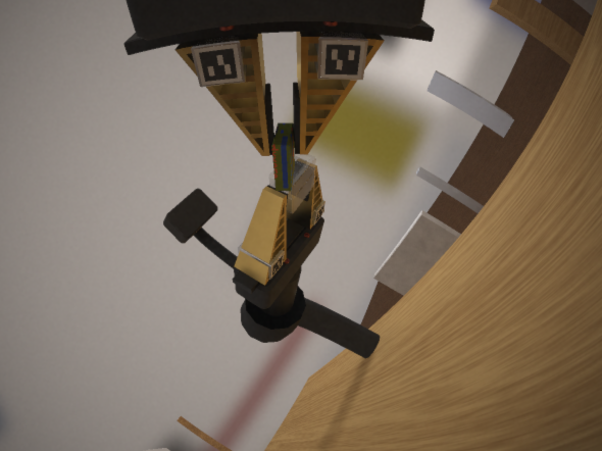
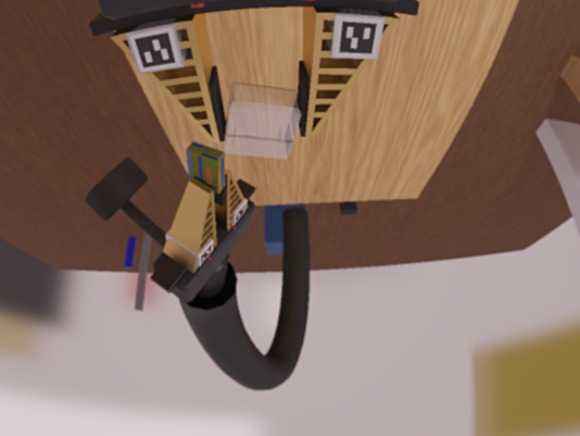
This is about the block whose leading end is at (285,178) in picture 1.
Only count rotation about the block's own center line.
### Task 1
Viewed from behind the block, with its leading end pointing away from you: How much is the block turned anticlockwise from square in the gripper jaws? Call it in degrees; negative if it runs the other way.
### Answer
-7

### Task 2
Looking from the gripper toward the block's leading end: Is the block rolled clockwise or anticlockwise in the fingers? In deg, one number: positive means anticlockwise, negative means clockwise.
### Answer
-7
